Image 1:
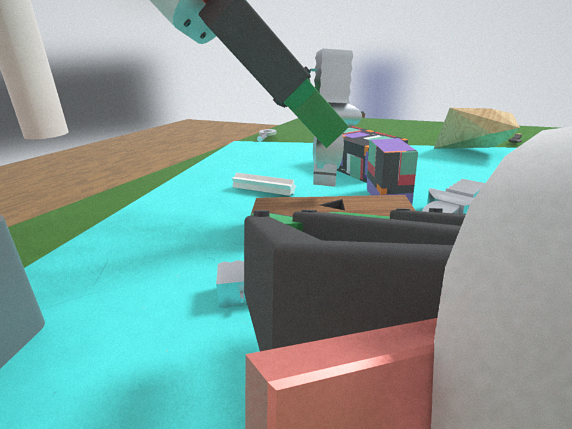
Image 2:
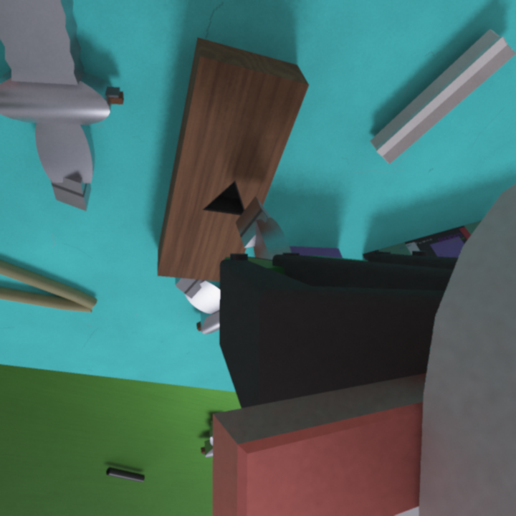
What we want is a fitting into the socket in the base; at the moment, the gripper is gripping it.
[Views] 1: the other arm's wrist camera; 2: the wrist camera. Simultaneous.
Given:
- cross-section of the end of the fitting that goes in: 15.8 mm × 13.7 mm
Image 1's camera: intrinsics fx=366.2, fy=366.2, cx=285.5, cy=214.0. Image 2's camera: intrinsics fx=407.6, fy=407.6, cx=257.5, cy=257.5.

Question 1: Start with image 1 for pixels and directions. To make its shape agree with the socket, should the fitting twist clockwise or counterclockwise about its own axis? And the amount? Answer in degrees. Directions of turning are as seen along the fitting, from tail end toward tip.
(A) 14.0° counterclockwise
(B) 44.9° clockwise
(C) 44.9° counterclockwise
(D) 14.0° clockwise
D

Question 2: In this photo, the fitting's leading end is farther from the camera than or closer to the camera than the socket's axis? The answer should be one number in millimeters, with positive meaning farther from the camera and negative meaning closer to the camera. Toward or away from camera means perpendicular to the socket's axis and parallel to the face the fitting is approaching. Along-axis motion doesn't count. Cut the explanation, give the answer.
7.8

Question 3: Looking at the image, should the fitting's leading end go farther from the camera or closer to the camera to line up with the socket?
closer

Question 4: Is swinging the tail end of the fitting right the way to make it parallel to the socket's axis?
no

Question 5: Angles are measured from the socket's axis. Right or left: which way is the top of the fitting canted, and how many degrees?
Right, 3.3 degrees

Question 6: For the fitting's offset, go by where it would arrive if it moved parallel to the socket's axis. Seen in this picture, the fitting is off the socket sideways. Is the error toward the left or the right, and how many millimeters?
Toward the left, 6.7 mm

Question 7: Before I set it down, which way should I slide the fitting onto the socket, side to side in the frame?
Right

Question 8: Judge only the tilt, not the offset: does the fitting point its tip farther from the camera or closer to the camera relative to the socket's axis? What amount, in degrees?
closer, 9.9°
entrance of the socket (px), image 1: (335, 204)
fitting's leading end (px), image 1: (325, 184)
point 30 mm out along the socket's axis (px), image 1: (335, 162)
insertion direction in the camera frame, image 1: [0.04, 0.91, 0.41]
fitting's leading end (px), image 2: (253, 211)
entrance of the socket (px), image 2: (228, 202)
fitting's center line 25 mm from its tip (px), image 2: (272, 256)
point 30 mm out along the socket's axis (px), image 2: (236, 249)
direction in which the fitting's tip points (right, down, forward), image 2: [-0.29, -0.76, 0.58]
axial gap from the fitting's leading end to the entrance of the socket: 11.8 mm
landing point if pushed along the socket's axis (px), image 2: (249, 194)
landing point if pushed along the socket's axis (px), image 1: (325, 200)
